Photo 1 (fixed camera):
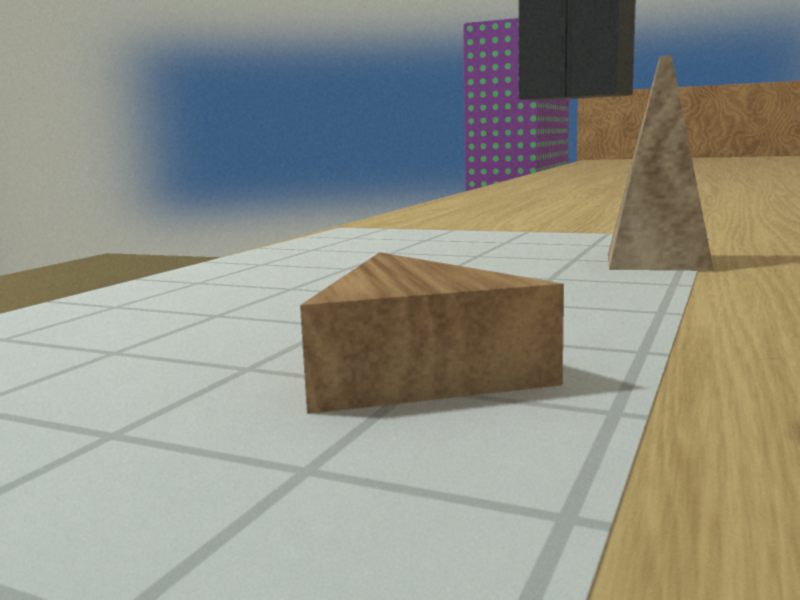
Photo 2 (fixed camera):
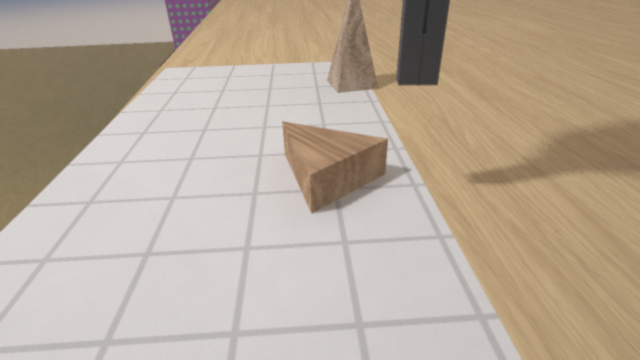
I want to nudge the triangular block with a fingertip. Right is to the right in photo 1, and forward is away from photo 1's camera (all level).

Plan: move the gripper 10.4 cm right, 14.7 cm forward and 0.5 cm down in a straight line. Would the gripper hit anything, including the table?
No.
